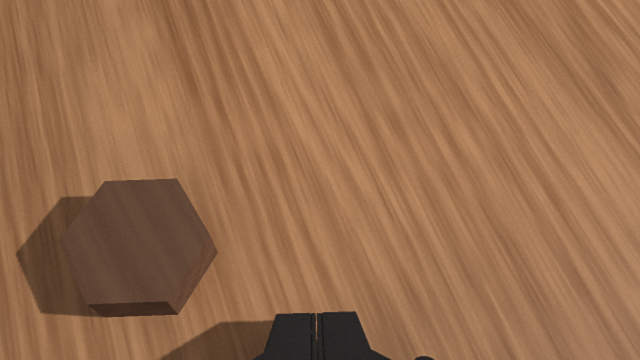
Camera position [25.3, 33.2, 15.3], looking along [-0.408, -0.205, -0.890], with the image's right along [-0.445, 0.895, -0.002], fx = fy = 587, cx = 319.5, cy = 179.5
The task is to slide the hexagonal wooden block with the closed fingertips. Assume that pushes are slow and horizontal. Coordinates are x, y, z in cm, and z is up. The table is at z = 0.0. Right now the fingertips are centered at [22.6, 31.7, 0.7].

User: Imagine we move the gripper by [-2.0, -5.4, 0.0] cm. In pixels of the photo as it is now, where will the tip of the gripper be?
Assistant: [175, 187]

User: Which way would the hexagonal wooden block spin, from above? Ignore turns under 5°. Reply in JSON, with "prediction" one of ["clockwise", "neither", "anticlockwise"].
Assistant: {"prediction": "anticlockwise"}
